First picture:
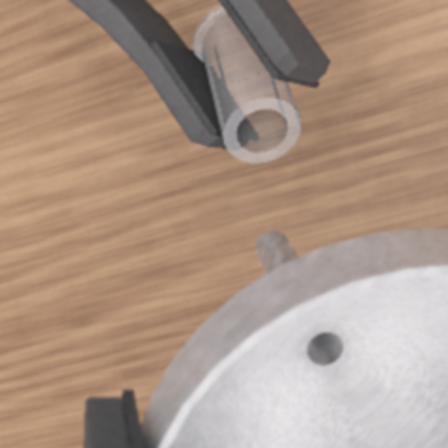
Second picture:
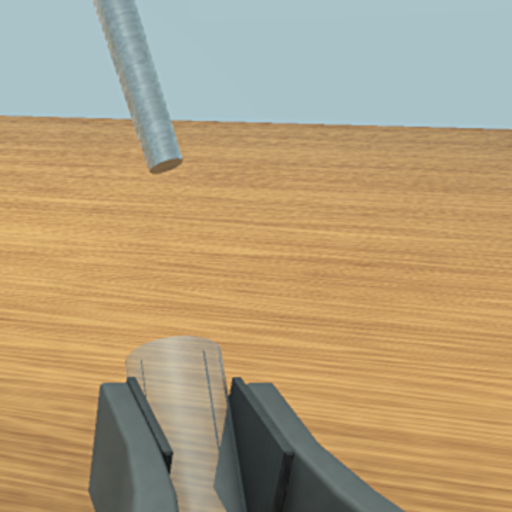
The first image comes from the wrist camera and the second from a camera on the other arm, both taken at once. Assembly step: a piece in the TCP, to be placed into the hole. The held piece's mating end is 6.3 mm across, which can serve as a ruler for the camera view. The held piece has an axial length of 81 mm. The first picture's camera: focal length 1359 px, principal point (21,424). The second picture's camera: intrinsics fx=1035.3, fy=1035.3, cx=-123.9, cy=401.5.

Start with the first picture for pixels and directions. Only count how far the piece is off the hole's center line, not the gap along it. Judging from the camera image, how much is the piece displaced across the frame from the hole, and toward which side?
3 mm toward the left
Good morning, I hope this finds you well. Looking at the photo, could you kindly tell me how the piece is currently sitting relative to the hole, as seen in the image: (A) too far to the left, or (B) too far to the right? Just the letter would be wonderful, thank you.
A
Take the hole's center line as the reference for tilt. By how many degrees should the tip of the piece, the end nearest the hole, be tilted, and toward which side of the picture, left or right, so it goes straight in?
5° to the right
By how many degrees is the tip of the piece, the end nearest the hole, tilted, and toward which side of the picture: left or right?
5° to the left
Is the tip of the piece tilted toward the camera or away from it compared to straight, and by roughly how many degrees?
Away from the camera, 18°
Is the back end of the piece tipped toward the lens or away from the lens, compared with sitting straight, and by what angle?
Toward the lens, 18°
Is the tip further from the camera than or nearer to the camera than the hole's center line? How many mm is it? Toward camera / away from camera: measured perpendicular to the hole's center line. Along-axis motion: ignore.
nearer, 1 mm
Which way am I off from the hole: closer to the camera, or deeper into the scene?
Closer to the camera.
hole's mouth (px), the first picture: (262,131)
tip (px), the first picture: (272,246)
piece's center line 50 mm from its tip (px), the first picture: (346,390)
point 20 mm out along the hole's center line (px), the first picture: (282,203)
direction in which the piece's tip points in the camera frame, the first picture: [-0.01, -0.46, 0.89]
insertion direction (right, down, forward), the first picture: [-0.04, -0.72, 0.69]
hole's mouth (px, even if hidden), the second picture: (172,357)
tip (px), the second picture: (166,166)
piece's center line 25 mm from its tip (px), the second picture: (119,18)
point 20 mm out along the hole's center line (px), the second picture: (156,237)
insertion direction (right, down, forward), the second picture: [0.00, 0.91, -0.42]
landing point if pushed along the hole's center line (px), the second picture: (193,348)
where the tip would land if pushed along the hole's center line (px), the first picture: (241,130)
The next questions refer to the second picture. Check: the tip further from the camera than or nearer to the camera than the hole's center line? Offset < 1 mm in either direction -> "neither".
nearer
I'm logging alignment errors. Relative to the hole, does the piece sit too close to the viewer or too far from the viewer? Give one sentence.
It sits too close to the viewer.
